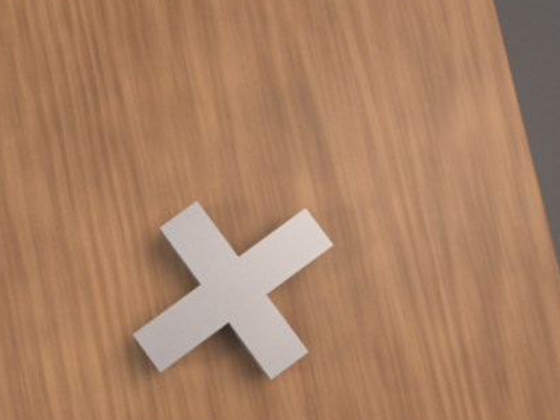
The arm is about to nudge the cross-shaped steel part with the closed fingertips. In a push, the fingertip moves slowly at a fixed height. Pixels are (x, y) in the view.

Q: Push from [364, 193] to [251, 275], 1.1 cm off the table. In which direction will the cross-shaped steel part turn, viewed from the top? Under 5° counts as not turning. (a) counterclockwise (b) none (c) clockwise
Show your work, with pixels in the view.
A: In the view, it goes mostly left.
The center of mass is at [231, 290].
The push's line passes through the center of mass.
Pushing left, through the center of mass, slides it with almost no turn.
Answer: b
